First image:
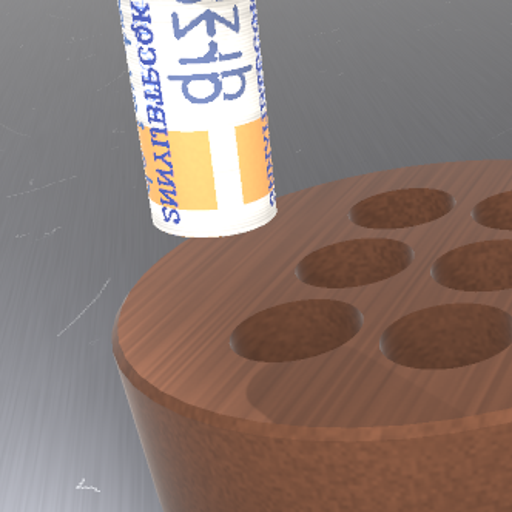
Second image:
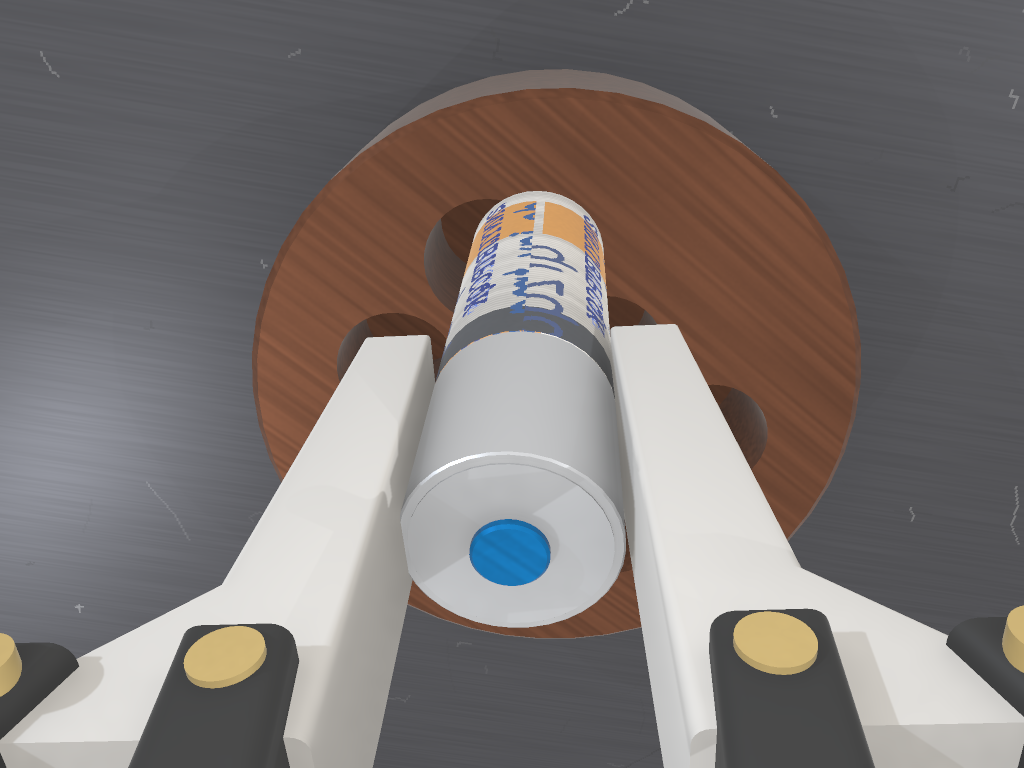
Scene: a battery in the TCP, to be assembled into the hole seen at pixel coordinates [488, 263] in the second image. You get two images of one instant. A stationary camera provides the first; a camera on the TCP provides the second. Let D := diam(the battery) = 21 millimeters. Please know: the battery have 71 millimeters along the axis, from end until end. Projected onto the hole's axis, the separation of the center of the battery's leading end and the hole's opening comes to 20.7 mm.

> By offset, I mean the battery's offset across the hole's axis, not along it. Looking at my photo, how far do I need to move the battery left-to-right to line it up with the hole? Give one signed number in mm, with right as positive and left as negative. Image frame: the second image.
-8 mm

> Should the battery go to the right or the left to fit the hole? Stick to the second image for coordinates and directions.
It should go to the left.

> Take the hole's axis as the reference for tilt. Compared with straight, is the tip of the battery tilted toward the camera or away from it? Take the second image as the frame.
The tip is tilted 6° toward the camera.

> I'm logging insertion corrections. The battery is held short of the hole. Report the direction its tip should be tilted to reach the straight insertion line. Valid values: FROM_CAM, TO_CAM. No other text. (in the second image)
FROM_CAM

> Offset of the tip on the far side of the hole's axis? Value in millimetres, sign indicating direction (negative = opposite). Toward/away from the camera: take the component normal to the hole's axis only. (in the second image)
-9

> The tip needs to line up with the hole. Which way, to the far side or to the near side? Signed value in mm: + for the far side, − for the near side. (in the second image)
9

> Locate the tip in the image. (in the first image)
(215,216)

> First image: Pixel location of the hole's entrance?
(296,329)

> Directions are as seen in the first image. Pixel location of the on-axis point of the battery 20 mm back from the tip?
(200,102)

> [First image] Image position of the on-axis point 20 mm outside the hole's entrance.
(274,224)

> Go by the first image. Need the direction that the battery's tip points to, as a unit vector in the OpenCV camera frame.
[0.00, 0.87, 0.48]

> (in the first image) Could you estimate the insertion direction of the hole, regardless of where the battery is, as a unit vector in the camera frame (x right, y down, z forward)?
[0.10, 0.86, 0.49]

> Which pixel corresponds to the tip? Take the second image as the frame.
(537,253)

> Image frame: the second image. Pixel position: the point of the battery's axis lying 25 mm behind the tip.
(531,324)

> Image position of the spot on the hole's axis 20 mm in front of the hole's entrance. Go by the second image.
(481,299)

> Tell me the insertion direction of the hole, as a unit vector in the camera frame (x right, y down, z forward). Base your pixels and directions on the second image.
[0.03, -0.43, 0.90]

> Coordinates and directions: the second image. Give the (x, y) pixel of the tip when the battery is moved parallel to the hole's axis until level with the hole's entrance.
(537,220)

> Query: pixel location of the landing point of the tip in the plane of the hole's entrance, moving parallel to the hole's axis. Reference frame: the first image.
(241,322)

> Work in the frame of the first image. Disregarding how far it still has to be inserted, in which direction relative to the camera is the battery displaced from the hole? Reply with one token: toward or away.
away

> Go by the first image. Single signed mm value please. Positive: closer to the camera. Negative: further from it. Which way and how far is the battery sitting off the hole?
-8
